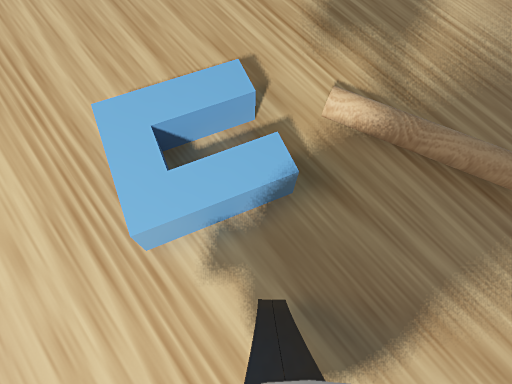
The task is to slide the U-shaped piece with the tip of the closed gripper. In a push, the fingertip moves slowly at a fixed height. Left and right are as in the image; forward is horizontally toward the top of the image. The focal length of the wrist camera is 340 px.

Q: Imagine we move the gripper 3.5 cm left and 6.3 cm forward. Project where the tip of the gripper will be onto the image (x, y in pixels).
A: (199, 173)

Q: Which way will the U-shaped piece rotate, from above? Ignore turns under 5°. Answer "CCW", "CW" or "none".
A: none
